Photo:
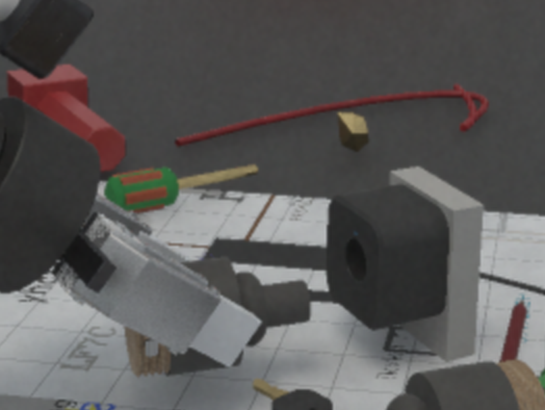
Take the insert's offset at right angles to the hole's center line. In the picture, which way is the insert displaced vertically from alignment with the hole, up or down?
Down

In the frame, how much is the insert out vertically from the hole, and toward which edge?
13.7 mm, toward the bottom edge

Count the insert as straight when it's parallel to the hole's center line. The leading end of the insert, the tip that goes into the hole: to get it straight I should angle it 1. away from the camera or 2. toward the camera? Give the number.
1

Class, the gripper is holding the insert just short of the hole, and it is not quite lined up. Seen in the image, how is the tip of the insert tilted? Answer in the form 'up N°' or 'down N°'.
down 4.5°

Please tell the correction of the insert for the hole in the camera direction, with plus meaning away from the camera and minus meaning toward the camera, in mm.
-5.5 mm

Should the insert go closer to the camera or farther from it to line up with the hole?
Closer
